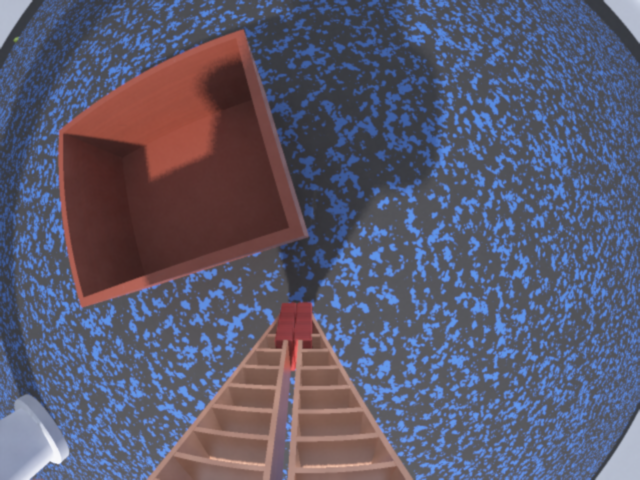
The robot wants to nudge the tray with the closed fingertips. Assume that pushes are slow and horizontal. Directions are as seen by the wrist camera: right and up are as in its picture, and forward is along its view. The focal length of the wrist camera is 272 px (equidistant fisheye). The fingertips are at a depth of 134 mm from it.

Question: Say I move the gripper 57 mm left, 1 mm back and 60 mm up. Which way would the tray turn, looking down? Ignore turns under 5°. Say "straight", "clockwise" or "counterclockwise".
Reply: straight
